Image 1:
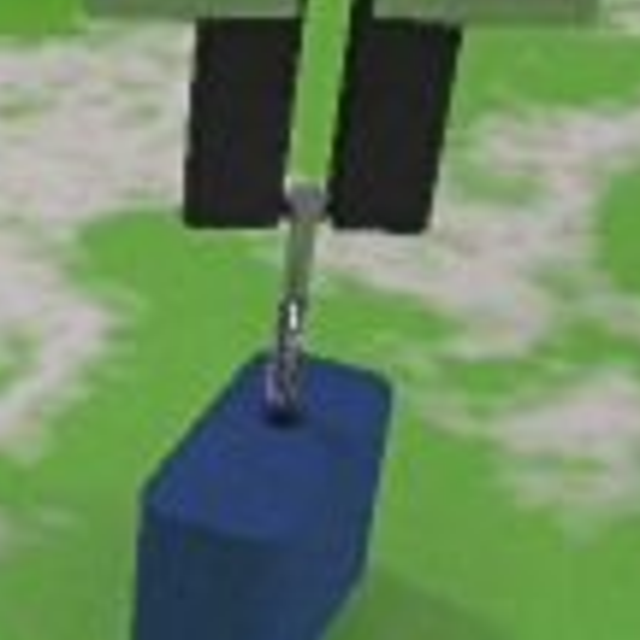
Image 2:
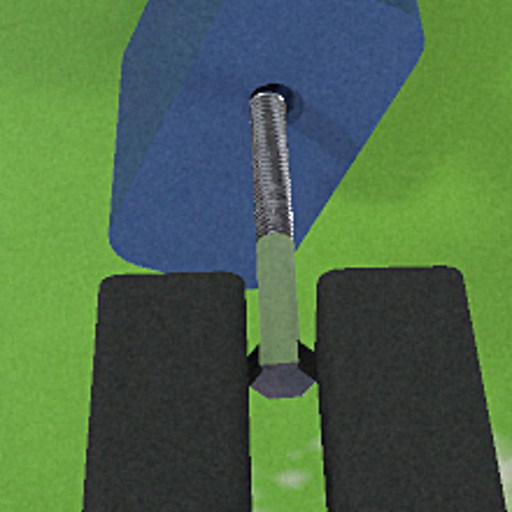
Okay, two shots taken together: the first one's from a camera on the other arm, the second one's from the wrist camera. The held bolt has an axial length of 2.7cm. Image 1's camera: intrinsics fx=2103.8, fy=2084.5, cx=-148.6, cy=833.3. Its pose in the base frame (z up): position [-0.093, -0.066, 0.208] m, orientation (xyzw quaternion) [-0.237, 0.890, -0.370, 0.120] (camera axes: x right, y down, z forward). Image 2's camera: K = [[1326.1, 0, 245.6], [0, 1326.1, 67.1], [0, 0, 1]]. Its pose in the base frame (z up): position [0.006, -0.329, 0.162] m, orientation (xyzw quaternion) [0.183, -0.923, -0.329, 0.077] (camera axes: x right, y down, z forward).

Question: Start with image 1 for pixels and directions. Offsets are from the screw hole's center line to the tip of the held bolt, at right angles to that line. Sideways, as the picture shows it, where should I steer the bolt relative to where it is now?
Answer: Further right
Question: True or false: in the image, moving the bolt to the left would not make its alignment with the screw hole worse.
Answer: False
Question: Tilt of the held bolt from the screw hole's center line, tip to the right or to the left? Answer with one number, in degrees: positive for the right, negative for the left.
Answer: -1
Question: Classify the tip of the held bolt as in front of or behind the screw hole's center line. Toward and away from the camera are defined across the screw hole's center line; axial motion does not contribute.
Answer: behind
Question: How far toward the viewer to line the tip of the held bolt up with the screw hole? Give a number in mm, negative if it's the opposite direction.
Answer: 1.6
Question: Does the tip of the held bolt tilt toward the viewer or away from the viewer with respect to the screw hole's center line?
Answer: away
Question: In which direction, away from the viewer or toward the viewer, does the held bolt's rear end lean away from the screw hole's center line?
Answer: toward
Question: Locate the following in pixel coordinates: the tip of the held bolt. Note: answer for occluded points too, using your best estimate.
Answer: (279, 397)
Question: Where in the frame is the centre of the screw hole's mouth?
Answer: (282, 415)
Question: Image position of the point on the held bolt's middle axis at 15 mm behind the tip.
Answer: (294, 288)
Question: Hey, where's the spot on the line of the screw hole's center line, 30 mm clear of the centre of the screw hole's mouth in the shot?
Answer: (313, 167)
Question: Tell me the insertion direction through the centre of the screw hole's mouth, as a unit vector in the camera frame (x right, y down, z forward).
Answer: [0.04, 0.72, 0.70]
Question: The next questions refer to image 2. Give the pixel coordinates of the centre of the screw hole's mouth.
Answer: (272, 106)
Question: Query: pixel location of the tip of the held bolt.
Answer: (267, 102)
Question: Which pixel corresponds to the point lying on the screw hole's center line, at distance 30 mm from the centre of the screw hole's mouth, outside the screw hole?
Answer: (289, 394)
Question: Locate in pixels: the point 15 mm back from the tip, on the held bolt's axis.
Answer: (275, 249)
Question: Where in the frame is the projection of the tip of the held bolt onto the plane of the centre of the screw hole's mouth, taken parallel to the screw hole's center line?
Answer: (266, 92)
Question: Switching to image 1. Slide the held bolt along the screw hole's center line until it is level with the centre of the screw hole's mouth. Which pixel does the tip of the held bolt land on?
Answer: (277, 407)
